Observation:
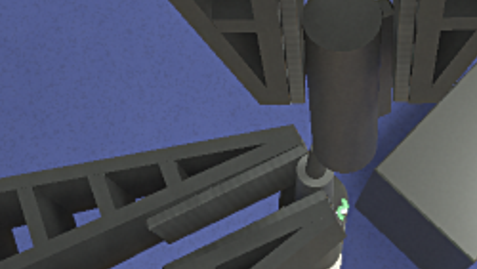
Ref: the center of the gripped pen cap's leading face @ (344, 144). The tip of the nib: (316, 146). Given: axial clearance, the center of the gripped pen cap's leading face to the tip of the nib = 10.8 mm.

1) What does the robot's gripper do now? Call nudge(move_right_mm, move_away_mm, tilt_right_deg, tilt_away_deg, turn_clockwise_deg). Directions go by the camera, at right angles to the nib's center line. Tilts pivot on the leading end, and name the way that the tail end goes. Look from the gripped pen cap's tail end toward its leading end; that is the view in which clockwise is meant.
nudge(-5.1, 3.9, 3, 0, 0)
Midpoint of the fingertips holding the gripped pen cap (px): (349, 64)
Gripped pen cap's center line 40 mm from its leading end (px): (342, 29)
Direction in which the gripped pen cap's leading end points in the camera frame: [0.00, 0.54, 0.84]
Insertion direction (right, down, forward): [-0.05, 0.53, 0.84]
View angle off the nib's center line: 25°
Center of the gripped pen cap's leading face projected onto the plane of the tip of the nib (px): (341, 168)
